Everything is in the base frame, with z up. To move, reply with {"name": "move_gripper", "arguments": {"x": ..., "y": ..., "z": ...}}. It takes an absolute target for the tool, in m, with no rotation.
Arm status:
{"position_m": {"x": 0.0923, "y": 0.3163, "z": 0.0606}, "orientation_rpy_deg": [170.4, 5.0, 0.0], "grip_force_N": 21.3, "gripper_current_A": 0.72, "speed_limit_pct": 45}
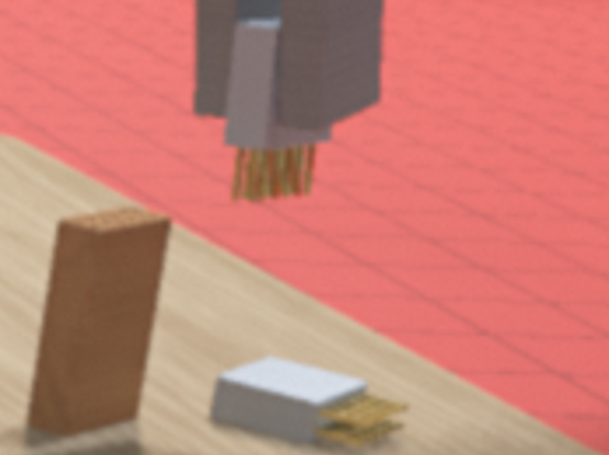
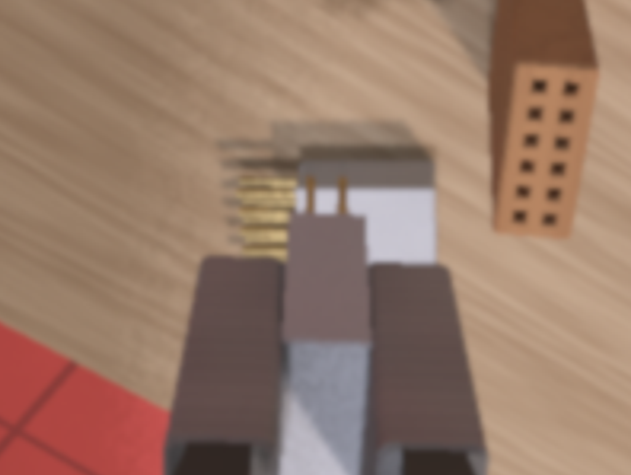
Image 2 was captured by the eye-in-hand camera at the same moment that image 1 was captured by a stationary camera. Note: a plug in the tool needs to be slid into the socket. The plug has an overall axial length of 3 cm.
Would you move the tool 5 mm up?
{"name": "move_gripper", "arguments": {"x": 0.0923, "y": 0.3163, "z": 0.0656}}
